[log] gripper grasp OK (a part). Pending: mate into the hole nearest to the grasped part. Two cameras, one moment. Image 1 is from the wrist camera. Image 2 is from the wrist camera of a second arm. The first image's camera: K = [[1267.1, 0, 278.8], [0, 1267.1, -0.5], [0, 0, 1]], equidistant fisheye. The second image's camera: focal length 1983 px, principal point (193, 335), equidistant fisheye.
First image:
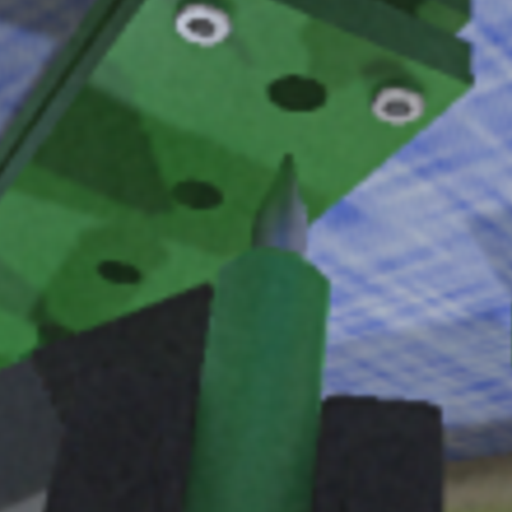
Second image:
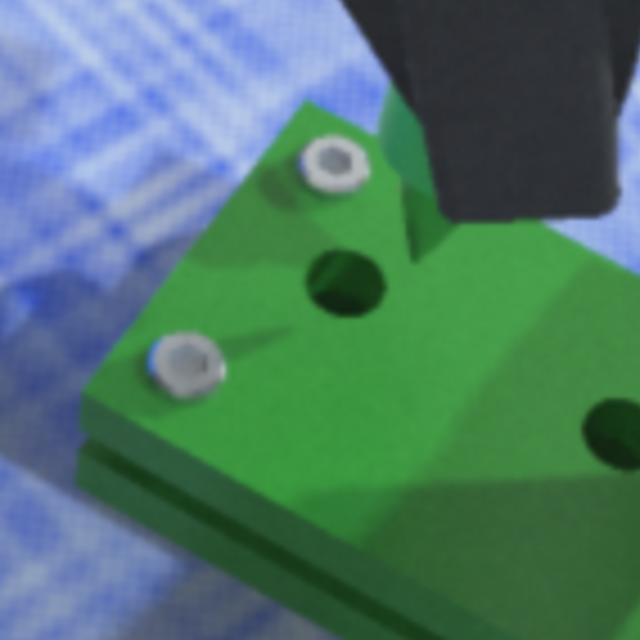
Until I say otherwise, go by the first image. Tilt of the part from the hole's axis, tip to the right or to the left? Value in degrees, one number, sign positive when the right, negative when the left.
0

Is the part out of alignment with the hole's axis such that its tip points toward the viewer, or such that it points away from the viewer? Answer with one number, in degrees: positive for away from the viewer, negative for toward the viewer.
-1

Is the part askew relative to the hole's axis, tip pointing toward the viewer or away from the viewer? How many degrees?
1 deg toward

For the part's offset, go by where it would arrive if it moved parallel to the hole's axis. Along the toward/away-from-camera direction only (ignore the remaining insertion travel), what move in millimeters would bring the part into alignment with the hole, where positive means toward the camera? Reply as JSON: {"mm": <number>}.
{"mm": 4.6}

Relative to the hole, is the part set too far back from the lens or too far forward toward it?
Too far back from the lens, 4.6 mm.
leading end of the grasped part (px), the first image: (288, 155)
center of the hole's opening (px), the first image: (297, 94)
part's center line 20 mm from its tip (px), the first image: (268, 330)
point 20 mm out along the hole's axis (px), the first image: (279, 264)
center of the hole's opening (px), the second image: (345, 283)
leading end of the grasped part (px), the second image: (415, 259)
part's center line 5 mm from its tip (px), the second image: (428, 220)
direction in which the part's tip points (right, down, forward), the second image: [-0.10, 0.52, 0.85]
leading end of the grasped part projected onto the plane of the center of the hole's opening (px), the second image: (404, 292)
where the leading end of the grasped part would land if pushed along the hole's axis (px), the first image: (292, 119)
